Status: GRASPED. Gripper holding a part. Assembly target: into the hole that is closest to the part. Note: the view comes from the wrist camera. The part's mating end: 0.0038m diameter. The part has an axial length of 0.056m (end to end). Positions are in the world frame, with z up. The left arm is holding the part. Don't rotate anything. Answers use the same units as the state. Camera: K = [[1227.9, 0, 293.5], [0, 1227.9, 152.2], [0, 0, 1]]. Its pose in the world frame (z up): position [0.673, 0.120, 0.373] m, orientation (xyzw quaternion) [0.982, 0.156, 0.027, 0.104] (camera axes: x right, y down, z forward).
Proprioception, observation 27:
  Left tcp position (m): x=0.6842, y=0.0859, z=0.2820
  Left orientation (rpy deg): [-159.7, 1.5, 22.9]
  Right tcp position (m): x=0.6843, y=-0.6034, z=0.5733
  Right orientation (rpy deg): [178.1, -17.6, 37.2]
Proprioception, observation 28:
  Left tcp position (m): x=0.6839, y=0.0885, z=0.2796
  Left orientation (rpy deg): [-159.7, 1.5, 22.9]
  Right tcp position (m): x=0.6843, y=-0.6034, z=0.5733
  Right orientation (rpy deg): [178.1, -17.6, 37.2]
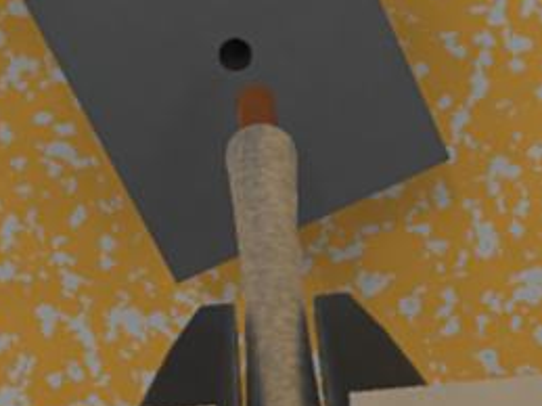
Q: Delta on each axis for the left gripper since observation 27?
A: x=-0.0003, y=0.0026, z=-0.0024
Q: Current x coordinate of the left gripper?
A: 0.6839 m
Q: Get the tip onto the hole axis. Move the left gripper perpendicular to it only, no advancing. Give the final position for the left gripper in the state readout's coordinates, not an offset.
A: x=0.6823, y=0.0877, z=0.2797
